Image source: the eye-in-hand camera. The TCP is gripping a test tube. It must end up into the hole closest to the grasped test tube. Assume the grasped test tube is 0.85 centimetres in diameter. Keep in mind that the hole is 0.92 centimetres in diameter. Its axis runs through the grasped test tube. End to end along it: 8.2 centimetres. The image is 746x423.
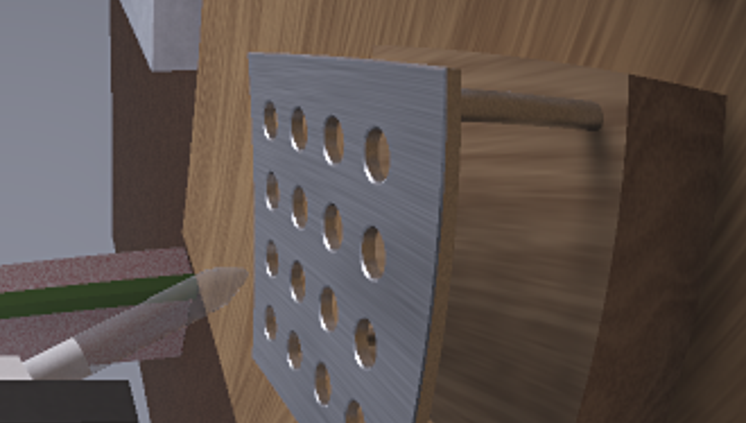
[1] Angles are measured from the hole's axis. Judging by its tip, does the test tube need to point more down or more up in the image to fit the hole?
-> down
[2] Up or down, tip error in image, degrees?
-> Up 20°
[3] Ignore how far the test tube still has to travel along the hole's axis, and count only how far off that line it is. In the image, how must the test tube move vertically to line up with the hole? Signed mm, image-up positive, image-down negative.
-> -3.0 mm
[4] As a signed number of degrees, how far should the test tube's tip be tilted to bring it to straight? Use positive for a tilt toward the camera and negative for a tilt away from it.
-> +9°
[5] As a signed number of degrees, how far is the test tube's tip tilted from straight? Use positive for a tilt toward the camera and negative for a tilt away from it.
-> -9°
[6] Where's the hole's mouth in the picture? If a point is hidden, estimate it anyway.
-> [297, 281]
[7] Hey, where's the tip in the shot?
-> [246, 272]
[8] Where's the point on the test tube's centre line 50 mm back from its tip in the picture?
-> [42, 376]
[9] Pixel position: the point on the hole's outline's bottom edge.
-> [299, 302]
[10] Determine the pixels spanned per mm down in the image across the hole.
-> 4.5
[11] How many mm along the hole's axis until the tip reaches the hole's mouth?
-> 12.7 mm
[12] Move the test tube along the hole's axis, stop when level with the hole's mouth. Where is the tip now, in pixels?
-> [299, 268]
